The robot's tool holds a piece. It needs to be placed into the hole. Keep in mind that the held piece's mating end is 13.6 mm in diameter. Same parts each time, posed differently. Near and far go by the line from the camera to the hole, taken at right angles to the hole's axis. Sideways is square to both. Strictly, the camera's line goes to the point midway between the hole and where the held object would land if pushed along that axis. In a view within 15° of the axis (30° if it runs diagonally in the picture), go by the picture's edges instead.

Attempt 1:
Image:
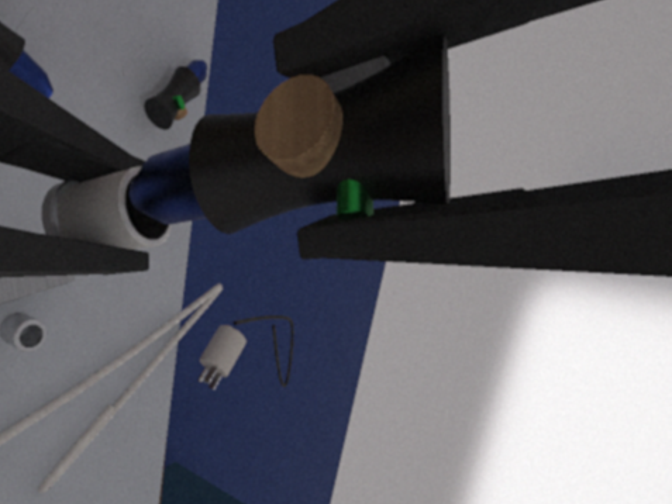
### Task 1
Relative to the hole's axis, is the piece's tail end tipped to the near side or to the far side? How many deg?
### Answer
0.0°

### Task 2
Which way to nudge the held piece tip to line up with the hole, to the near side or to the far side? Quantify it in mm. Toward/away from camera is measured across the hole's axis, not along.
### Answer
4.6 mm to the far side
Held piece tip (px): [142, 195]
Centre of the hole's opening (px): [149, 207]

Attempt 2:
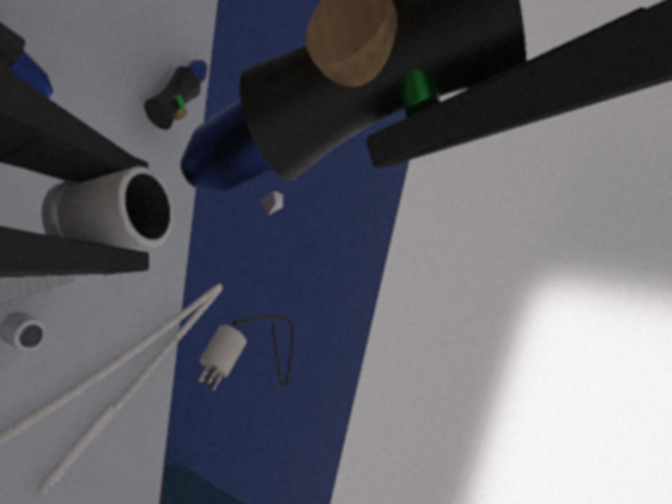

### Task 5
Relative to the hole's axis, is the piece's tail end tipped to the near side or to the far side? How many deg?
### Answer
0.2° to the near side

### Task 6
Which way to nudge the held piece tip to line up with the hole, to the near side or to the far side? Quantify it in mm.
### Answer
4.2 mm to the near side
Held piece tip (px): [192, 171]
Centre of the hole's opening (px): [149, 207]

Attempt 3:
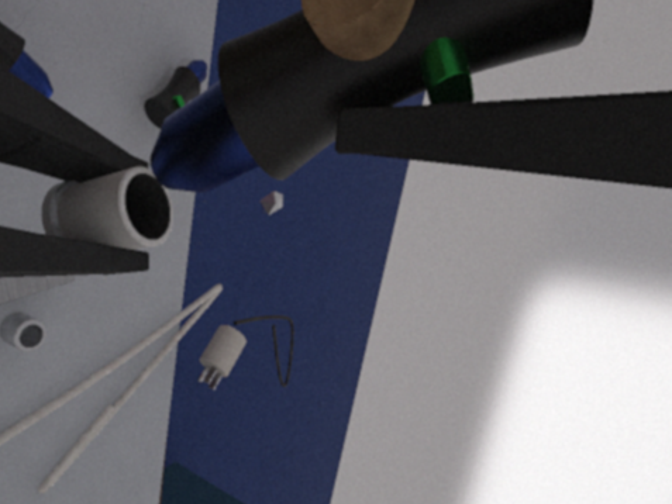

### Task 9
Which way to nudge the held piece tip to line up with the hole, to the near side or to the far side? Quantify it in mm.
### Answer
9.1 mm to the far side
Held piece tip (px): [164, 170]
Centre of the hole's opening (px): [149, 207]
